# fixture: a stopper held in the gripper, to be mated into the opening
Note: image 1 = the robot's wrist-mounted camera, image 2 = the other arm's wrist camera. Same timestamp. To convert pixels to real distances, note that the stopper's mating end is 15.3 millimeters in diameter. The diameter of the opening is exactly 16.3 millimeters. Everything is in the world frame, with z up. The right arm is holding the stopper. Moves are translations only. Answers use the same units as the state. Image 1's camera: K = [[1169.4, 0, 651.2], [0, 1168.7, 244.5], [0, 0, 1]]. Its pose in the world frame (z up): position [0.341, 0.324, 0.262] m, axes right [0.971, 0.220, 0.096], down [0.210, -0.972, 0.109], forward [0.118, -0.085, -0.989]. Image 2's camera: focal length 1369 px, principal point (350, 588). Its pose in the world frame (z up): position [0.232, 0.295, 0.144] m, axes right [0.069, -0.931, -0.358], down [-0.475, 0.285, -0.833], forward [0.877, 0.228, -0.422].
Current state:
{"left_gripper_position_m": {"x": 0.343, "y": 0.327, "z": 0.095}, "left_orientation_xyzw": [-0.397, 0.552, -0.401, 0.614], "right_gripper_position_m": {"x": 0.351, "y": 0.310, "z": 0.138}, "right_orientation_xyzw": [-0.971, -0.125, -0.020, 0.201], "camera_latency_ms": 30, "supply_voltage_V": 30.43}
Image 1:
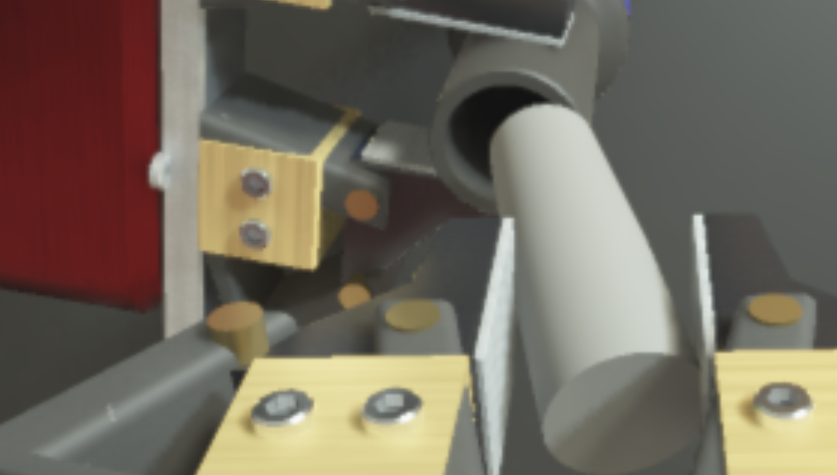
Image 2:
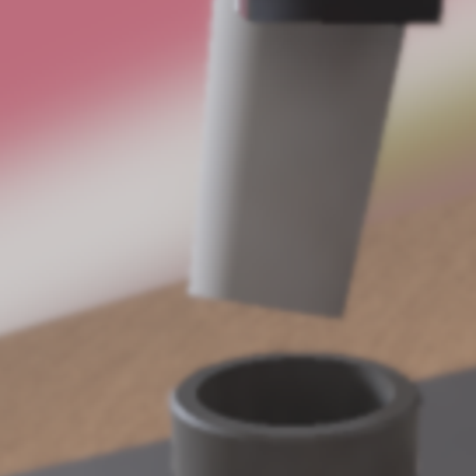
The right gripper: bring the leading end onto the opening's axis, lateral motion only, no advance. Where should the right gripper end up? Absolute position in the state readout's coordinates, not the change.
{"x": 0.347, "y": 0.307, "z": 0.137}
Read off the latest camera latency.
30 ms
